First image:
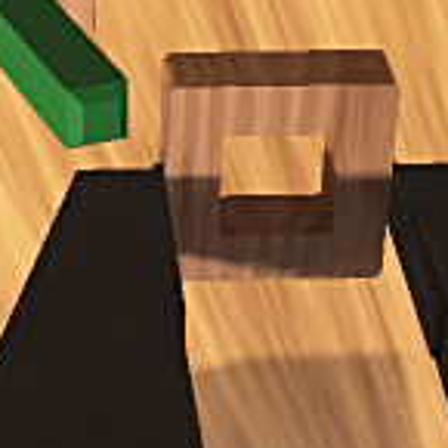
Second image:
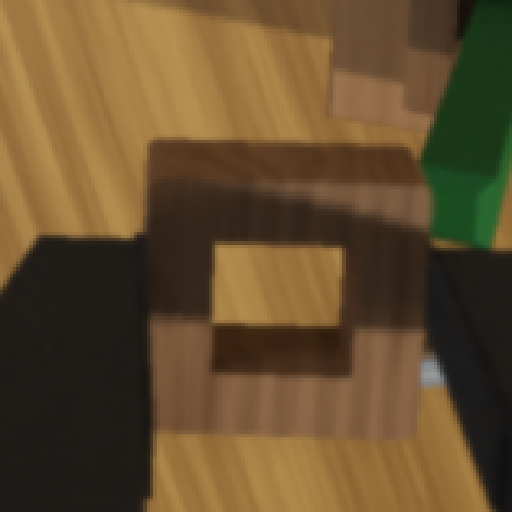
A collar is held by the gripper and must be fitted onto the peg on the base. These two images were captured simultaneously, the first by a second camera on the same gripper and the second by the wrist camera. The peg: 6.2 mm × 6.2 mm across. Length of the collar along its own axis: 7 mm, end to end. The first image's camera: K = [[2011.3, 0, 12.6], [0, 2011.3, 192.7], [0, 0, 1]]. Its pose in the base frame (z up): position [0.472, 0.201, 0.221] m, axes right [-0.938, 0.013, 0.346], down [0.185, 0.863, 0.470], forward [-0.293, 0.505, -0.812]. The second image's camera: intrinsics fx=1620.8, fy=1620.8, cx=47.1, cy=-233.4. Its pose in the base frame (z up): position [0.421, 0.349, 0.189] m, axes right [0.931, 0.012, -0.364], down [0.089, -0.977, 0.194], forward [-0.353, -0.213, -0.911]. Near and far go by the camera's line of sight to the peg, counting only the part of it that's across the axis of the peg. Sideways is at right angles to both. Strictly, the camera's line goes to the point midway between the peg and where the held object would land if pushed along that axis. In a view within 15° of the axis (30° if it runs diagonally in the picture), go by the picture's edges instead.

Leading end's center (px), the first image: [268, 146]
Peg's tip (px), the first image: [102, 120]
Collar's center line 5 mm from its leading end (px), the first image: [275, 175]
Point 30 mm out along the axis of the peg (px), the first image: [245, 285]
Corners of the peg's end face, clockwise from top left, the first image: [83, 105], [121, 98], [120, 134], [83, 142]
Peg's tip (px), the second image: [451, 214]
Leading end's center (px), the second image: [274, 263]
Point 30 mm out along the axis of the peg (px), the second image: [384, 433]
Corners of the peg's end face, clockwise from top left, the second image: [428, 187], [478, 196], [475, 241], [425, 231]
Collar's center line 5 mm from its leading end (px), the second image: [281, 298]
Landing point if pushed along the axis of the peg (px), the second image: [307, 196]
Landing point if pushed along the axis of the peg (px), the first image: [213, 92]

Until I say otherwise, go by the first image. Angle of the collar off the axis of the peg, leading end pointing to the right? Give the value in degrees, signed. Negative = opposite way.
16
